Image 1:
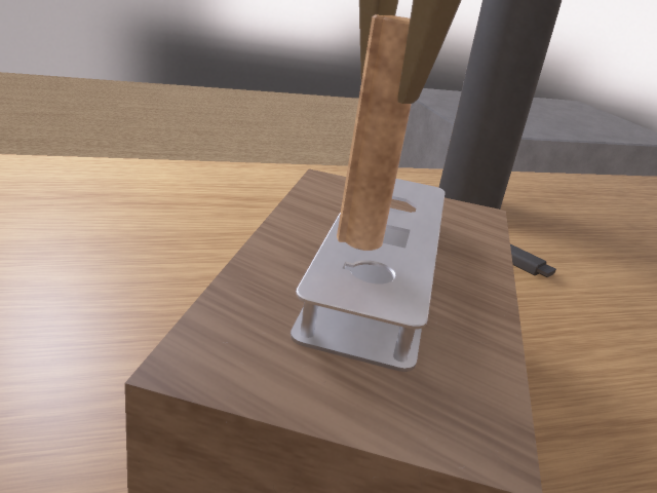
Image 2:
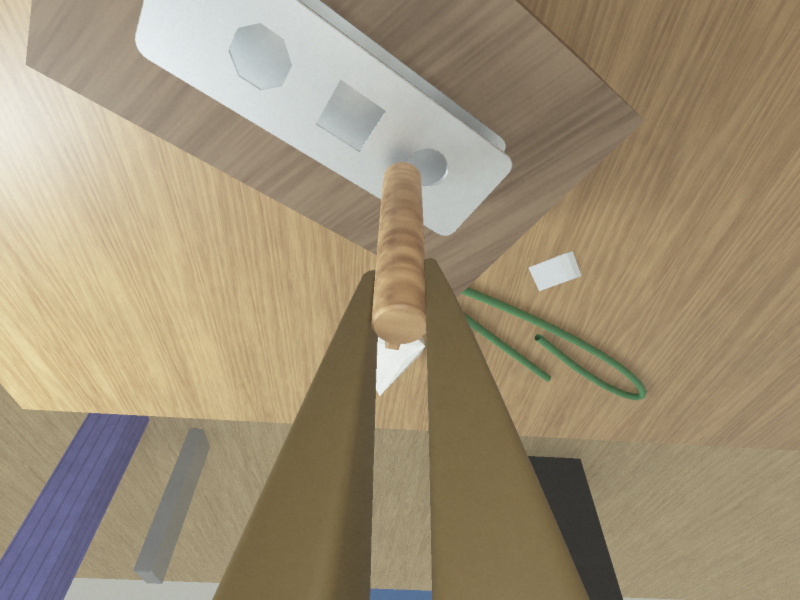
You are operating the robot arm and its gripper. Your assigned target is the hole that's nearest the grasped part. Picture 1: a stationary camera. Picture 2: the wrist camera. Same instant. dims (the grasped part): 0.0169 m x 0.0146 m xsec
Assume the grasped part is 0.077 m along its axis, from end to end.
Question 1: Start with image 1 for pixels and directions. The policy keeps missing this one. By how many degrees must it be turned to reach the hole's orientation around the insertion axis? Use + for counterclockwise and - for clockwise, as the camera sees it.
-21°

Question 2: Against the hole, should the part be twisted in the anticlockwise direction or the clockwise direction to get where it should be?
clockwise

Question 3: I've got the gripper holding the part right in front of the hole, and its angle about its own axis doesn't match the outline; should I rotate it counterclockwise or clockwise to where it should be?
Rotate it 21° clockwise.

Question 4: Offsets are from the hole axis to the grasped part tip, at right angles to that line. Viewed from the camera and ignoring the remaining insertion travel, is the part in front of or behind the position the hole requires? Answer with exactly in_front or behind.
behind

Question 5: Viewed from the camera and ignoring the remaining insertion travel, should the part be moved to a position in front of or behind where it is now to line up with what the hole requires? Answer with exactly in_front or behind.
in_front

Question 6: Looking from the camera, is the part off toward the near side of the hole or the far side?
Far side

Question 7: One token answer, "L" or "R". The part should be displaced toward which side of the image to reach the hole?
R

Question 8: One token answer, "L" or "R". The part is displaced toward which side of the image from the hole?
L

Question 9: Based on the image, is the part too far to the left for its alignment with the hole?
Yes
